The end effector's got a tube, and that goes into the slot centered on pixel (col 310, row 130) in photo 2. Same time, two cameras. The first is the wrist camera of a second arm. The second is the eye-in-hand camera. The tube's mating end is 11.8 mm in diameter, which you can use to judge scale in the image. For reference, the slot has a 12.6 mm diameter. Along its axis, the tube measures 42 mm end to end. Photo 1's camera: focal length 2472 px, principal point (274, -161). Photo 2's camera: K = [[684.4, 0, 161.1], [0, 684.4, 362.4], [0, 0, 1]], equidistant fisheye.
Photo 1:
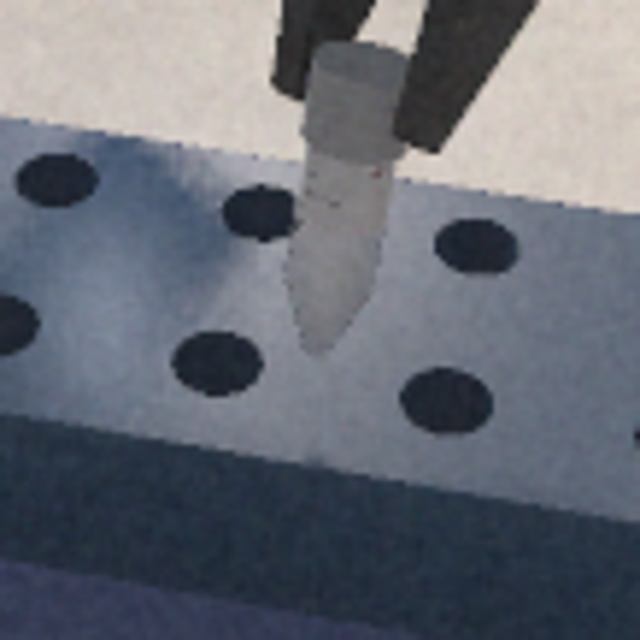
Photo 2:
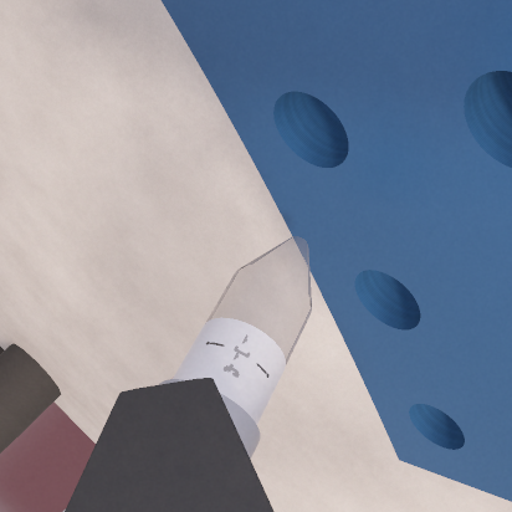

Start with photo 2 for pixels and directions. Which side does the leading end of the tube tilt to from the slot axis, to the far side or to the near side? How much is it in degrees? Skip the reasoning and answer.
far side, 11 degrees

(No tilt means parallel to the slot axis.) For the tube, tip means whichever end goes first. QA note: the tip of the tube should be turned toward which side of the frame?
Right

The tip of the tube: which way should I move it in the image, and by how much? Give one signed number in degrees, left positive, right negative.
-11°

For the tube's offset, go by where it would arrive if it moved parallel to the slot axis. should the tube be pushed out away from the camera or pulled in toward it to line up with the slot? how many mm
pulled in toward the camera, 10.1 mm

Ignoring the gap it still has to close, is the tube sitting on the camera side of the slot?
No

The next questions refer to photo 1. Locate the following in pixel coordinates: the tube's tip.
(315, 352)

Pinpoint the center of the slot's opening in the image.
(217, 362)

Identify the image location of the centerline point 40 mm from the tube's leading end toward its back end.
(366, 74)

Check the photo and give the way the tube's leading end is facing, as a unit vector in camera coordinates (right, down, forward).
[-0.16, 0.94, 0.31]

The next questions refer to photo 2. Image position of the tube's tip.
(298, 243)

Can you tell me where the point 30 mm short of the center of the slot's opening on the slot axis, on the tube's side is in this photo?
(165, 266)

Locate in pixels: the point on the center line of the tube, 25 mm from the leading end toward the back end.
(227, 377)

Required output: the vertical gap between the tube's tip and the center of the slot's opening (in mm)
8.3 mm

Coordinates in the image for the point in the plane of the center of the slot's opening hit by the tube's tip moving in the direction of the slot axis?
(330, 210)

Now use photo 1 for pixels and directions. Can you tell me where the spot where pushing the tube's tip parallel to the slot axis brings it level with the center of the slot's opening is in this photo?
(313, 398)

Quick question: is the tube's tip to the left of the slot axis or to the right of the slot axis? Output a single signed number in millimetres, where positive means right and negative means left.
13.1

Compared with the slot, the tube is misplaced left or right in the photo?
Right
